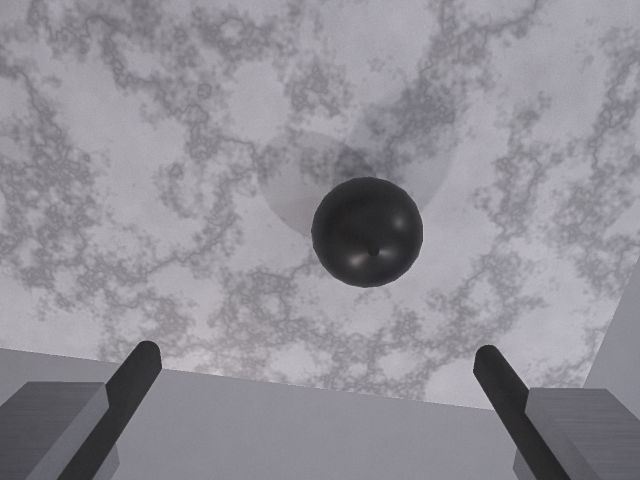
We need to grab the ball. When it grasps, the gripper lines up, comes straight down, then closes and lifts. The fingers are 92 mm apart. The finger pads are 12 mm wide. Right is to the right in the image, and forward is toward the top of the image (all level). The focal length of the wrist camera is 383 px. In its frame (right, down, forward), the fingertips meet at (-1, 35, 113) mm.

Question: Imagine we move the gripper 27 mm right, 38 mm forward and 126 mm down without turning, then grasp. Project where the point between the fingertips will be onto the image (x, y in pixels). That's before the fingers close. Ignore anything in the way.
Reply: (366, 170)

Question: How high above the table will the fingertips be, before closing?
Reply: 52 mm

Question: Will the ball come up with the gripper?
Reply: No
